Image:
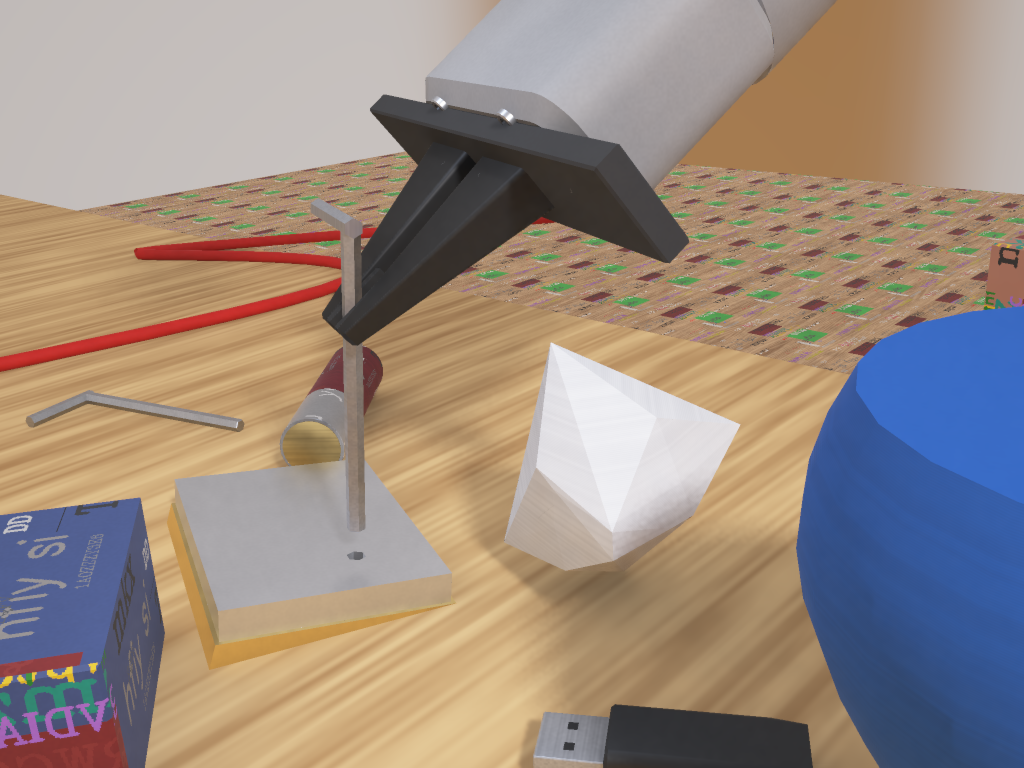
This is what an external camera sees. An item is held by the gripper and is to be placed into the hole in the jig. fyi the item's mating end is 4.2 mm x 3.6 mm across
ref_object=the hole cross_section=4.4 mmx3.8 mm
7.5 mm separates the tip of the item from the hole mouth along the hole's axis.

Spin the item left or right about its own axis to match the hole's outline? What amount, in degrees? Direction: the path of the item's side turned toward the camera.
Left, 1.5°
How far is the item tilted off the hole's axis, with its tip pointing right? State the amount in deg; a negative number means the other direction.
1.5
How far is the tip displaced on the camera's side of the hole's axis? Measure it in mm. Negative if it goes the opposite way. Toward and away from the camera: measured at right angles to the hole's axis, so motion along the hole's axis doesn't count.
2
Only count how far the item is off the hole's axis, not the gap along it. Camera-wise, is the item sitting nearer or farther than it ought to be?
nearer
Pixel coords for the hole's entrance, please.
x=356, y=555
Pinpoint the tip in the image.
x=356, y=528
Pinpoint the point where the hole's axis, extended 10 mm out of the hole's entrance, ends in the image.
x=356, y=515
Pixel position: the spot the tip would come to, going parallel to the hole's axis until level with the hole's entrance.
x=355, y=559
